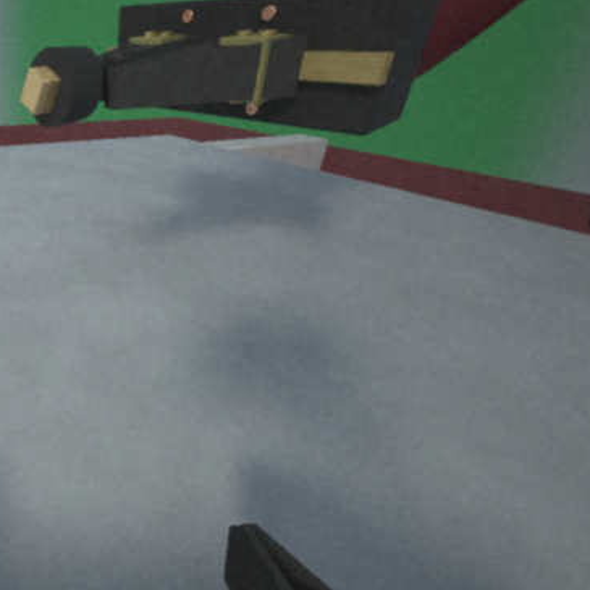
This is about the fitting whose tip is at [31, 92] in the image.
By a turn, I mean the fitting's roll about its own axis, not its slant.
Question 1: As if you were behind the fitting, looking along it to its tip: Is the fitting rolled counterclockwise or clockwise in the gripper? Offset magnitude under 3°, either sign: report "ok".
counterclockwise
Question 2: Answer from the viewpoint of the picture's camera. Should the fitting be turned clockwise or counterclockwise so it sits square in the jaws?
counterclockwise
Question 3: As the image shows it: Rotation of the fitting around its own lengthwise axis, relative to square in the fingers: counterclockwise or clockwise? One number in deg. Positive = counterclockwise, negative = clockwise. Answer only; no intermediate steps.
-28
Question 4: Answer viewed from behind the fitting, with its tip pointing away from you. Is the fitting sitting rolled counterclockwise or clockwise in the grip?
counterclockwise
